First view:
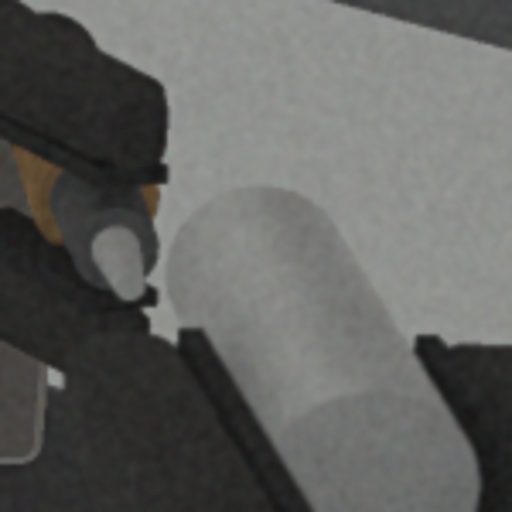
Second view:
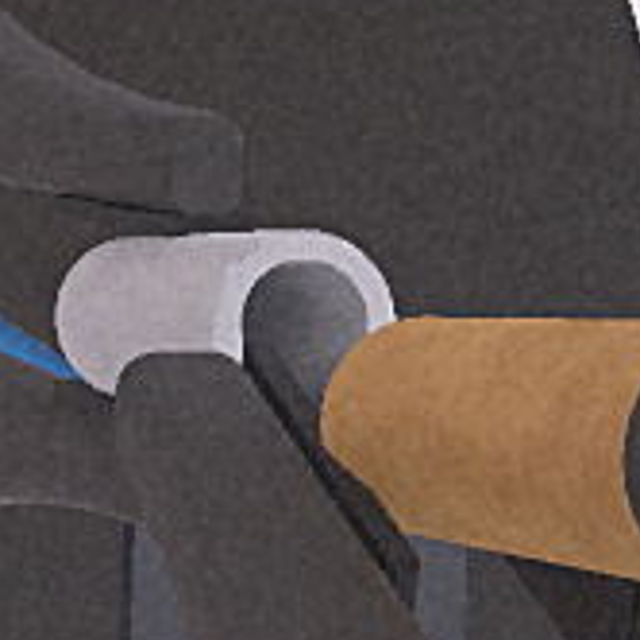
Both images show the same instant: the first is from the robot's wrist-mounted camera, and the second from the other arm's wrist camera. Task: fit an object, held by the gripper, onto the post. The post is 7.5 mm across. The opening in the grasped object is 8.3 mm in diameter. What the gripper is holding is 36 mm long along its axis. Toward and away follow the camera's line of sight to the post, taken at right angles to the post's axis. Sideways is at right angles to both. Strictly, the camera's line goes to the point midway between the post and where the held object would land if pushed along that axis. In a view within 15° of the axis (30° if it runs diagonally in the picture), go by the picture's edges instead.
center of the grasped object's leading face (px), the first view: (255, 269)
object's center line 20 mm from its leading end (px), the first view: (312, 381)
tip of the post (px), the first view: (130, 286)
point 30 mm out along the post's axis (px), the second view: (130, 393)
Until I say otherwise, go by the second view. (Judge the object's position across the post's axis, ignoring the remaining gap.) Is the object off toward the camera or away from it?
away
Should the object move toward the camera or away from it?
toward
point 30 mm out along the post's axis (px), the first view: (188, 433)
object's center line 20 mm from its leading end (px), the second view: (203, 320)
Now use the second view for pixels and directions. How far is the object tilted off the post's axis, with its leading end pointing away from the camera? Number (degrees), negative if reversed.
1
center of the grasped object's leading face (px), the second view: (304, 324)
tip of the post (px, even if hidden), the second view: (277, 409)
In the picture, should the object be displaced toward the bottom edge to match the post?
Yes
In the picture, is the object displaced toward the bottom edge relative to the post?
No
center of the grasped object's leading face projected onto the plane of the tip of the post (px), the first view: (203, 171)
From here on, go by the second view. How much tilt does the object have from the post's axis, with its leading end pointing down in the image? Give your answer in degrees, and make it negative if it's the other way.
0
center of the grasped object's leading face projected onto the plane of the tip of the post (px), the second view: (438, 327)
